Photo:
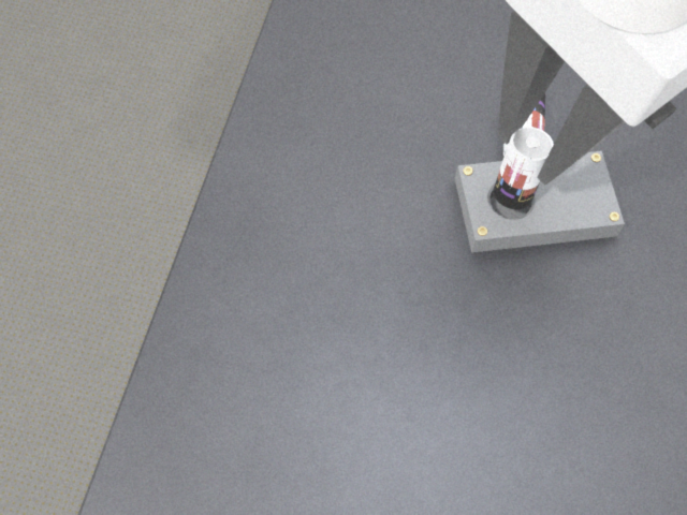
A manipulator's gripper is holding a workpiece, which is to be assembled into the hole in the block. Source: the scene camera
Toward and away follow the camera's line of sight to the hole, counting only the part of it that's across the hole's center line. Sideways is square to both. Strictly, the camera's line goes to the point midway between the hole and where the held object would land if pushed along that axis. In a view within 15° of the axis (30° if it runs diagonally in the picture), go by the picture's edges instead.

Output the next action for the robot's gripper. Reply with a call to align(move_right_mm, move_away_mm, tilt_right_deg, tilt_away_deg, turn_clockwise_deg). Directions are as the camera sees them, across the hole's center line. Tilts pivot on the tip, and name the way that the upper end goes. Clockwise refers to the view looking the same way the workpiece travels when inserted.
align(0.0, -1.1, -1, -7, 0)
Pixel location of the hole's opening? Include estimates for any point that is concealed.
[511, 198]
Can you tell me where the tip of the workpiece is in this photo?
[513, 193]
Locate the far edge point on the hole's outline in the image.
[517, 182]
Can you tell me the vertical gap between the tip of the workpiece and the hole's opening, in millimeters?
4.6 mm
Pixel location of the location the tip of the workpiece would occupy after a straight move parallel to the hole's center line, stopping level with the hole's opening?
[511, 197]
